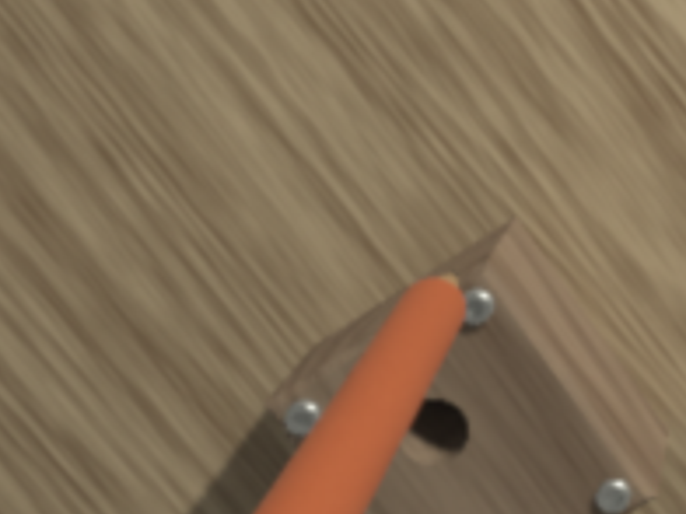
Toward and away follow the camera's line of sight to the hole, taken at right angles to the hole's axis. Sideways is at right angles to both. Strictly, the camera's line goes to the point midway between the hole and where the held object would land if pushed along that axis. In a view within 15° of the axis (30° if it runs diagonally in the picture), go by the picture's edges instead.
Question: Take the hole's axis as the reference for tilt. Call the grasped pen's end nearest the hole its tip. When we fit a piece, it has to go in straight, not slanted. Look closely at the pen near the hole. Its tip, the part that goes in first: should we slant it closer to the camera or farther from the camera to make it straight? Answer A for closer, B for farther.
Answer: A
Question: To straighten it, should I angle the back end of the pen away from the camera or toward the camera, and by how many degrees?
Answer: Away from the camera, 3 degrees
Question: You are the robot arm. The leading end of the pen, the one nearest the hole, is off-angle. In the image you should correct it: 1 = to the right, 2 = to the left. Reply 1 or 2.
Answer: 1
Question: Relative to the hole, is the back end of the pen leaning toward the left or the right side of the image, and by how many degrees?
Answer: Toward the right side, 2 degrees
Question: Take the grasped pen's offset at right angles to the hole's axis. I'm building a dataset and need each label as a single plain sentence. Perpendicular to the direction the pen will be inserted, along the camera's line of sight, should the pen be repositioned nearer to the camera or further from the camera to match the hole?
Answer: It should be repositioned further from the camera.
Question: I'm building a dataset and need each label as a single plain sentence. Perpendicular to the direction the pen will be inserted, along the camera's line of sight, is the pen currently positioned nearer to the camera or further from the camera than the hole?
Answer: It is positioned nearer to the camera.
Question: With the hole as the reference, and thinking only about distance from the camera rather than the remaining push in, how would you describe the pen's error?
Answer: Closer to the camera than the target
